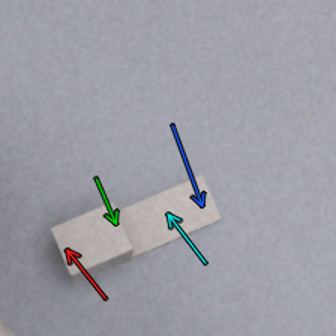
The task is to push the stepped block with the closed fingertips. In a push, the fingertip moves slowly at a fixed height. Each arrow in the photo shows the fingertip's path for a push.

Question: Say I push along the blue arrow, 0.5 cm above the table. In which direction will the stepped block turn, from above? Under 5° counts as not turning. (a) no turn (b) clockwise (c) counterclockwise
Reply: b
